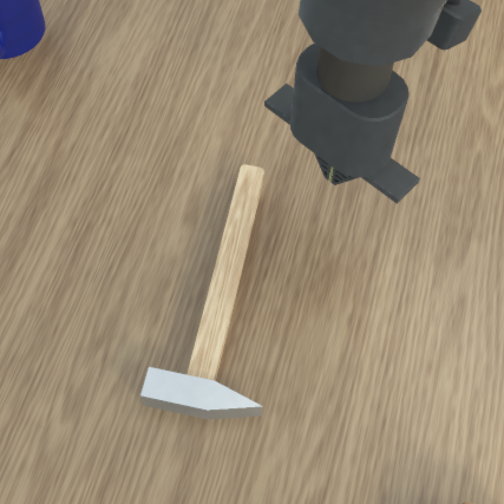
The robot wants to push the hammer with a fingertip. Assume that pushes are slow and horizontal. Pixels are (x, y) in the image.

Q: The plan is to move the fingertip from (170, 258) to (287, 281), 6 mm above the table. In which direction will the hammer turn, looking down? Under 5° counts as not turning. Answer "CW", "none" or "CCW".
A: CW
